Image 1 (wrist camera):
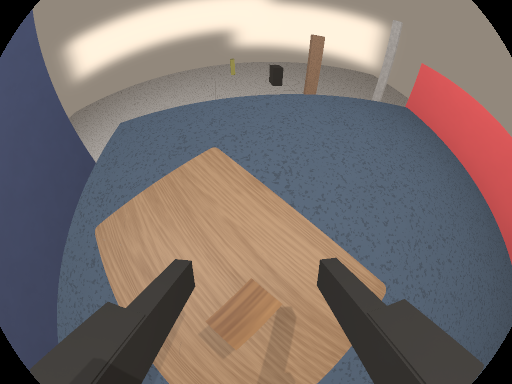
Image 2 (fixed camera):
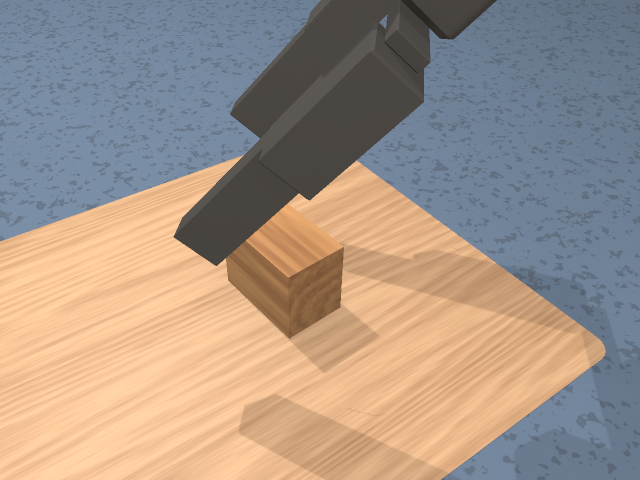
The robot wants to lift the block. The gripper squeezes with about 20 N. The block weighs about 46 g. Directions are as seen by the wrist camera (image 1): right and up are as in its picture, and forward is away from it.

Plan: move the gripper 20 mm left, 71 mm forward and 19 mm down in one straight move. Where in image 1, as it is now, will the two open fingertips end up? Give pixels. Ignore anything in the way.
(198, 260) and (278, 261)

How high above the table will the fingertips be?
-1 mm

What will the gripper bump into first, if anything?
The table
